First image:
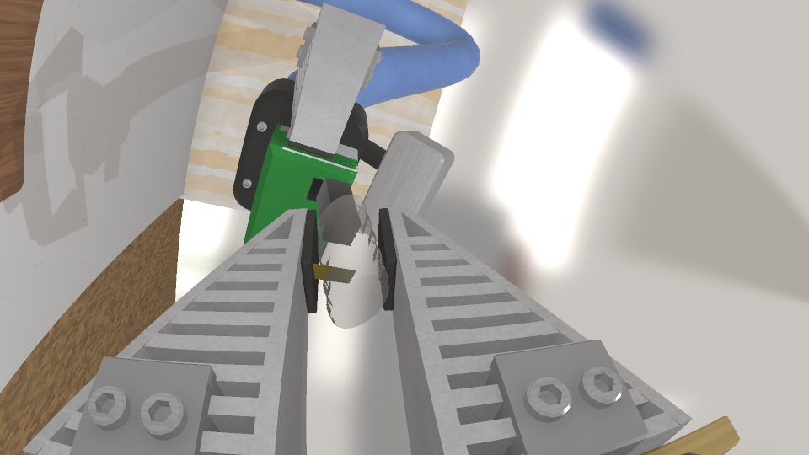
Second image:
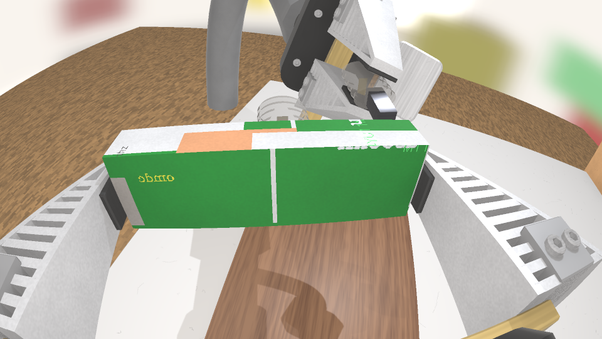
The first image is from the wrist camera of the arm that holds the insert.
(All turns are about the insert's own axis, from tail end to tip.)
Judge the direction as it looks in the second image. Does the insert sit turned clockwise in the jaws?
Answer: no

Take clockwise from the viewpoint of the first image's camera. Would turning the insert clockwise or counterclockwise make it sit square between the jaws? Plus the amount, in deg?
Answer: 24 degrees counterclockwise

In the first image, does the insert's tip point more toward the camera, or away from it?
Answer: away

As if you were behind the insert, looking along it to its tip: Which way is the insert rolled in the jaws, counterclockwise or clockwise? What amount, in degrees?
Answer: 24 degrees clockwise
